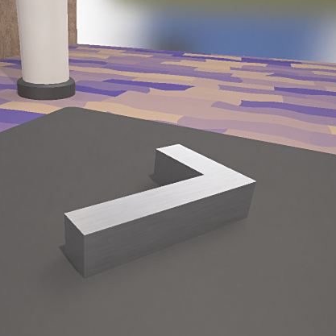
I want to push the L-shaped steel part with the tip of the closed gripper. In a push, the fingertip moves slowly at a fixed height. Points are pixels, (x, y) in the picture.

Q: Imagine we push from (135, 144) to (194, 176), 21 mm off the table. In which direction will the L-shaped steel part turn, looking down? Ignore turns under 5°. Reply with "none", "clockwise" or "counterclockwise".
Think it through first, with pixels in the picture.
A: In the picture, it goes mostly right.
The center of mass is at (173, 202). Projected to the push's height, it's at (175, 193).
The push's line passes above the center of mass.
Pushing right, above the center of mass, turns it clockwise.
Answer: clockwise
